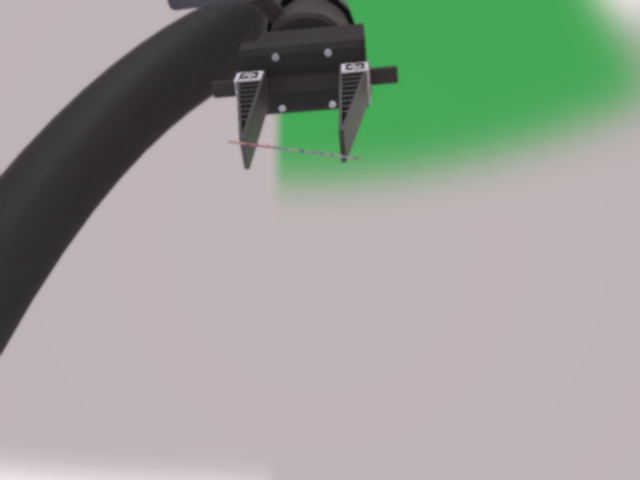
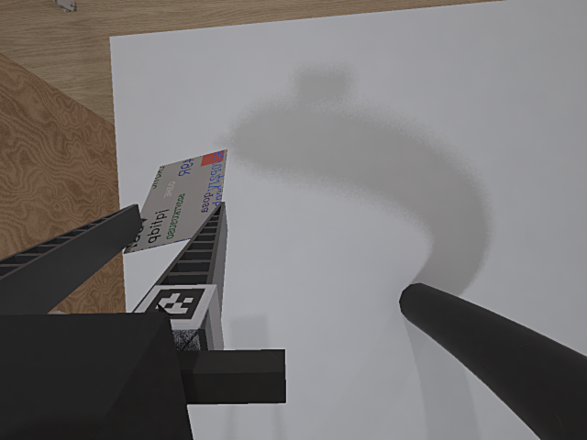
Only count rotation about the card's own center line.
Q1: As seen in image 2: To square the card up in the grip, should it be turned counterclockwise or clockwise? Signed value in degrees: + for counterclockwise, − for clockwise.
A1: -12
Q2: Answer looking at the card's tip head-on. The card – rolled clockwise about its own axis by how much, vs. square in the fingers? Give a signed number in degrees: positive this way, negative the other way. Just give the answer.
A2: 12
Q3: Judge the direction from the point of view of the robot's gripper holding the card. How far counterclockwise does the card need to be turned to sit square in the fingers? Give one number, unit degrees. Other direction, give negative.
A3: -12
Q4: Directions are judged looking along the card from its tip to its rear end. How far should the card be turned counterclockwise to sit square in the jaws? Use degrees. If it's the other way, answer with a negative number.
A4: 12
